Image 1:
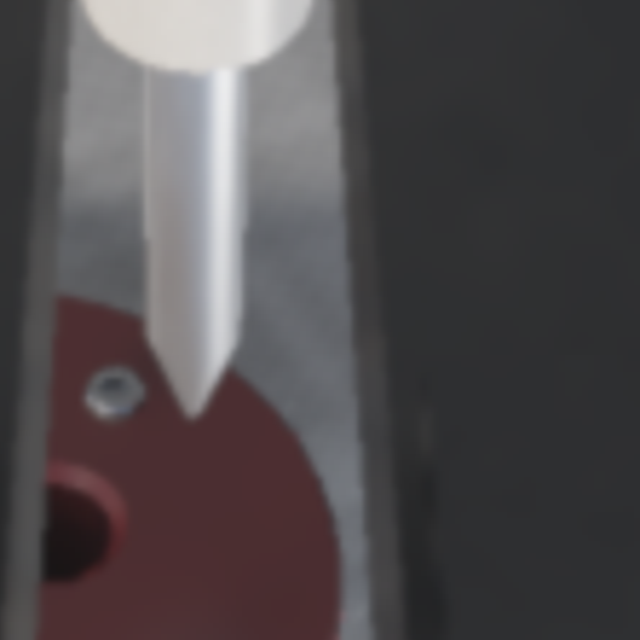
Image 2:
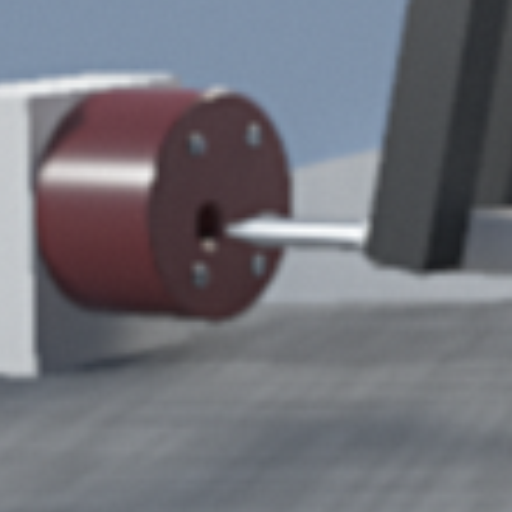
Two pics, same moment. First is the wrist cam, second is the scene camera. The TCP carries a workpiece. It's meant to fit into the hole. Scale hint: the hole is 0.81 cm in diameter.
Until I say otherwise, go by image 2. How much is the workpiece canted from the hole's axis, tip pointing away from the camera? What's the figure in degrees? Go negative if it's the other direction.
0

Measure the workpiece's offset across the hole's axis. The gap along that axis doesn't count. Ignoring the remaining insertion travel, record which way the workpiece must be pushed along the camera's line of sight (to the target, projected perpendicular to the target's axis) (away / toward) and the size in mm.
Away, 9 mm

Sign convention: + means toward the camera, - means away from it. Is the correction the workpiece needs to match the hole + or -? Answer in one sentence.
The correction is -.
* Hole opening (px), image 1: (52, 523)
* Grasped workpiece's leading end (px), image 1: (192, 411)
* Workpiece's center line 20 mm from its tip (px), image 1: (194, 211)
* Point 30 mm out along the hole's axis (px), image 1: (40, 241)
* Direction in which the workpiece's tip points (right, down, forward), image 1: [-0.01, 0.79, 0.61]
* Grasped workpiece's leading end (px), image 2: (228, 229)
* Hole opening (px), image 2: (209, 224)
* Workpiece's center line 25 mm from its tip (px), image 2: (325, 234)
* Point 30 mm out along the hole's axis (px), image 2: (322, 229)
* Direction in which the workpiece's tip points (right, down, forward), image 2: [-0.82, 0.07, 0.57]
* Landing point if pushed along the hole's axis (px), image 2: (181, 227)
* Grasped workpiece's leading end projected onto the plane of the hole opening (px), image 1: (190, 523)
